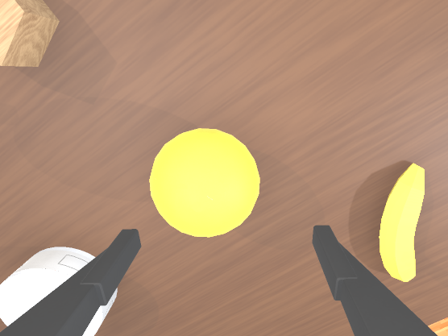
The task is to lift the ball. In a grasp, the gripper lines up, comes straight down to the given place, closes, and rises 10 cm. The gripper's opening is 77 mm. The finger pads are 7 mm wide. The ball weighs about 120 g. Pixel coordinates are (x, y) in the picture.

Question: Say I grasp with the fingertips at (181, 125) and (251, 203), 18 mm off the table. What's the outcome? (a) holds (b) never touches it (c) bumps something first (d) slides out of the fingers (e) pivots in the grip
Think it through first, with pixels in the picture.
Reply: Way in: clear.
The fingers overlap it by 53 mm from their tips.
Width at the pads: 71 mm
Once gripped, the pads press on it about 10° from head-on.
Weight: about 120 g
Center of mass: (206, 183), 9 mm horizontally from the middle of where it's gripped
The pads can hold that.
Answer: a
